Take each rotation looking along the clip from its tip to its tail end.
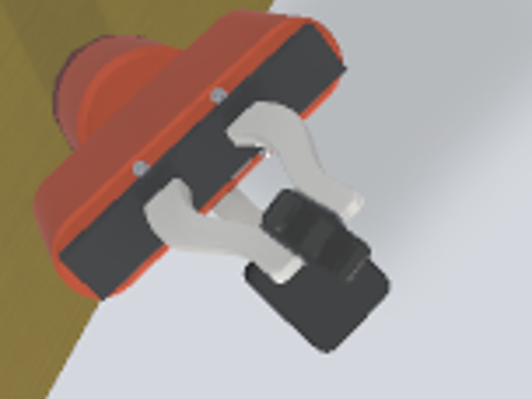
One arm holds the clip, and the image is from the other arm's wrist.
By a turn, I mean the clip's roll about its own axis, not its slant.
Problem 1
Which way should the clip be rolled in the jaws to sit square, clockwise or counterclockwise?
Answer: clockwise
